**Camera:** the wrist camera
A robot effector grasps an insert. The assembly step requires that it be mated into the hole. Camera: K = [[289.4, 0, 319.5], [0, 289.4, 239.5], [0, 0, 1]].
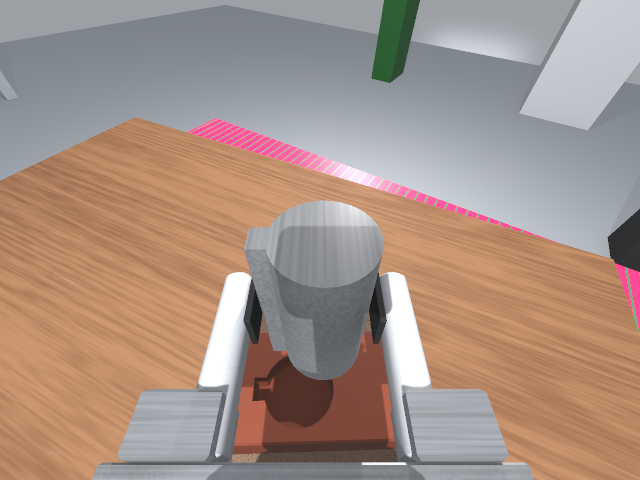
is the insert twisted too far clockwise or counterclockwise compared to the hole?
clockwise

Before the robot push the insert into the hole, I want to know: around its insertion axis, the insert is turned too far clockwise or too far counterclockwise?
Too far clockwise

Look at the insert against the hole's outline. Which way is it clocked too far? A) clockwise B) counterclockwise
A

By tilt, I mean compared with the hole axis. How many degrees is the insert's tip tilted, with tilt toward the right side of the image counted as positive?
3°

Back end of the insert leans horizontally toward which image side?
Left

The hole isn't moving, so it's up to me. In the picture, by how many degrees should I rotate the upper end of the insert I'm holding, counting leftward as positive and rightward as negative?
-3°

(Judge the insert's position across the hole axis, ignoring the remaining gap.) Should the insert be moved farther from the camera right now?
No

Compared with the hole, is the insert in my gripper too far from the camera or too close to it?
It's too far from the camera.

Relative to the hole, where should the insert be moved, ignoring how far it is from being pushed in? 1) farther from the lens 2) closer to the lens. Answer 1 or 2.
2

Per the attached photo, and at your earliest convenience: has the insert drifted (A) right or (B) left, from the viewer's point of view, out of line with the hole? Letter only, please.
A

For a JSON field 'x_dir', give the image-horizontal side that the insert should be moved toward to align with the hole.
left
